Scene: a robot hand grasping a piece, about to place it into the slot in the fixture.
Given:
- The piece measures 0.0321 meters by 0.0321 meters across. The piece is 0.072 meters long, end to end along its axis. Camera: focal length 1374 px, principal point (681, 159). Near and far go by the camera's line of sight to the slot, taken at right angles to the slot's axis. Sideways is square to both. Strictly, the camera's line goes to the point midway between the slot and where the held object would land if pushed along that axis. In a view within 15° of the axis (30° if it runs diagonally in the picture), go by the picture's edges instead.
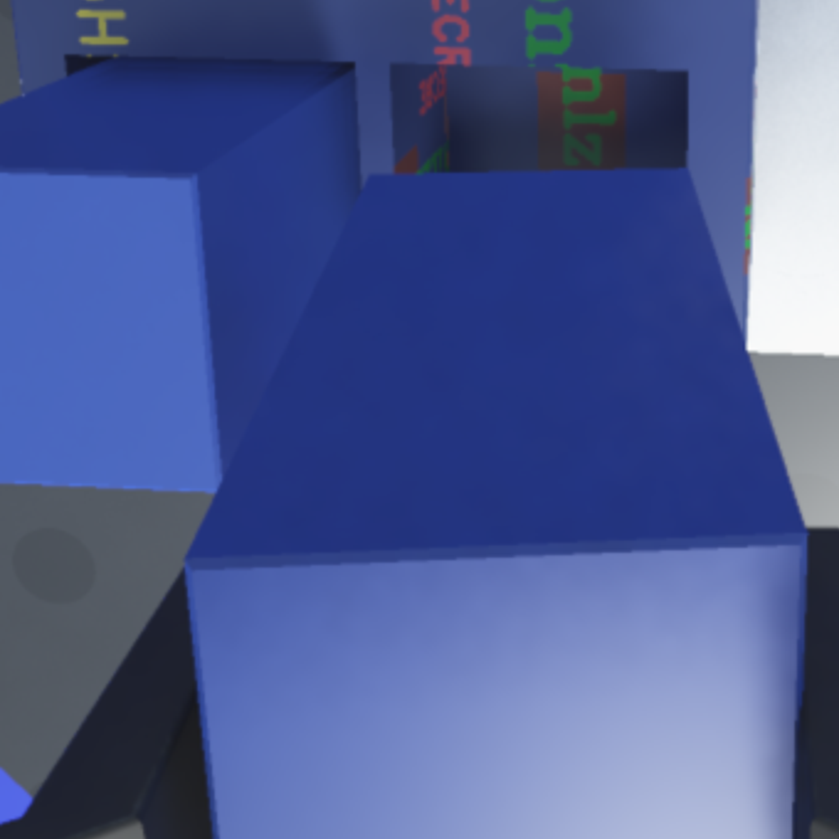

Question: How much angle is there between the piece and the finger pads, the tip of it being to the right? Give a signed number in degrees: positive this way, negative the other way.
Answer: -4.8
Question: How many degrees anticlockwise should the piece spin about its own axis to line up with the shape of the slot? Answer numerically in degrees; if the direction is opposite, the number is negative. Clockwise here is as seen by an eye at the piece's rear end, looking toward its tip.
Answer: -0.5
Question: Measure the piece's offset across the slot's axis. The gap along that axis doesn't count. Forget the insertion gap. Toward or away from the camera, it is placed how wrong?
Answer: Too far away from the camera
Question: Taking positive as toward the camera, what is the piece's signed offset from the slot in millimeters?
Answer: -1 mm
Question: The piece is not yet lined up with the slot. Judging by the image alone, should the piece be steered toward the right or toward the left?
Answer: Toward the left
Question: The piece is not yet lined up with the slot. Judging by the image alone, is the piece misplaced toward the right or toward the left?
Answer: Toward the right
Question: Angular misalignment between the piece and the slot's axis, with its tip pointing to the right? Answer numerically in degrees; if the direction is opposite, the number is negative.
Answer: -7.9
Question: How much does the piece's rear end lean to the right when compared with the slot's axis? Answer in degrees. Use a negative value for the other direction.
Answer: 7.9
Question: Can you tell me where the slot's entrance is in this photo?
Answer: (540, 211)
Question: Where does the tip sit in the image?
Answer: (534, 317)
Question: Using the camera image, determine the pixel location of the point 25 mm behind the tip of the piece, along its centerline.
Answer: (529, 425)
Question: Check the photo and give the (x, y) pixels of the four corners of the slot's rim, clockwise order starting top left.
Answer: (389, 62), (689, 70), (684, 352), (401, 342)
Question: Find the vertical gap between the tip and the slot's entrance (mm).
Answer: 26
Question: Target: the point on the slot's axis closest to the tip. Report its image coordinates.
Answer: (498, 285)
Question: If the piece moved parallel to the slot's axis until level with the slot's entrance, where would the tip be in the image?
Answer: (570, 238)
